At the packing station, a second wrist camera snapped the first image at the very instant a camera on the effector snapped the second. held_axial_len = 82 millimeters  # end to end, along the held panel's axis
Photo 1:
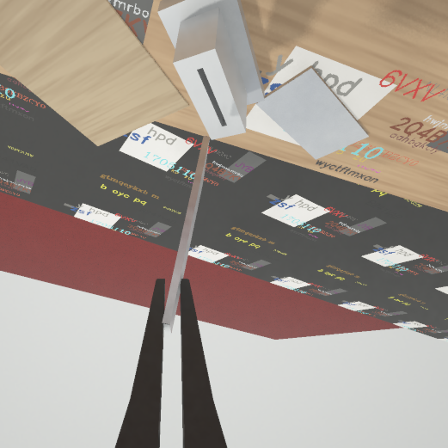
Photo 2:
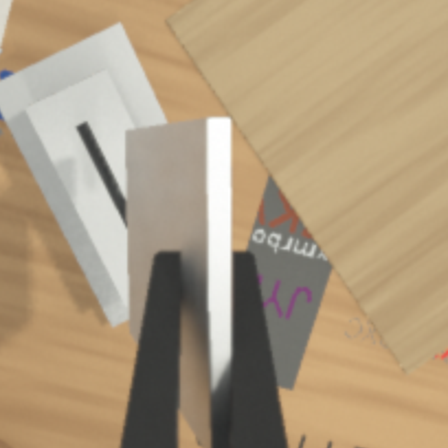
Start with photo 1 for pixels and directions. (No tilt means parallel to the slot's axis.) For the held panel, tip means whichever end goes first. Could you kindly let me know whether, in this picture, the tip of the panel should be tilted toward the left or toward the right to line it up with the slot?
The tip should be tilted toward the left.
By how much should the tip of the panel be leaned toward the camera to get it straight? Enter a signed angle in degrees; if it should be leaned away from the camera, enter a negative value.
-5°
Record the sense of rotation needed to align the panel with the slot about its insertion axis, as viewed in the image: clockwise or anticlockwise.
anticlockwise
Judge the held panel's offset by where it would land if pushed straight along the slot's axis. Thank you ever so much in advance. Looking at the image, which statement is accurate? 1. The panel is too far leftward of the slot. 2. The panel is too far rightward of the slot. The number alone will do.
1
